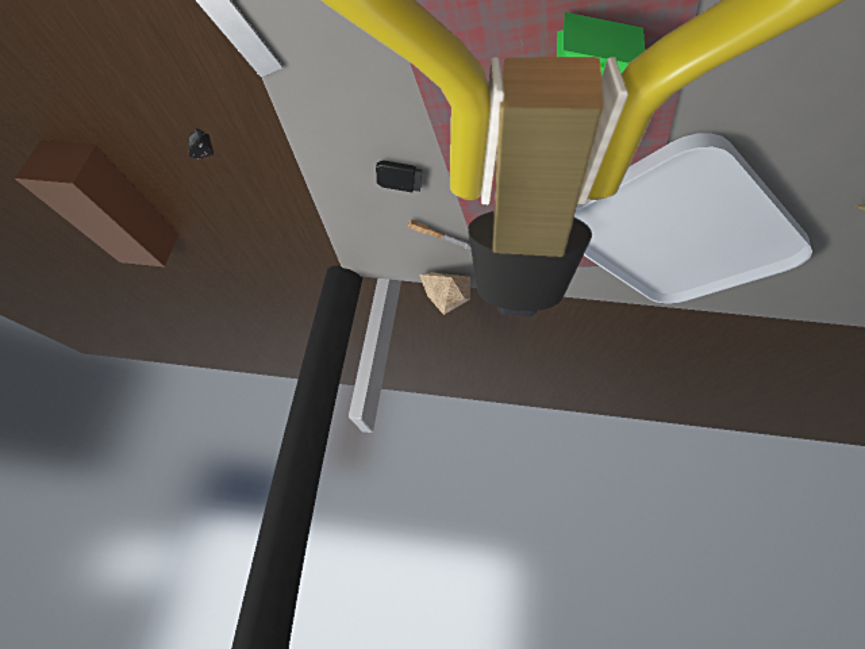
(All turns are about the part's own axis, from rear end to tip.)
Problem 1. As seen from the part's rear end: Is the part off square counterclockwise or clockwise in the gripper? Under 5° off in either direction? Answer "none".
clockwise
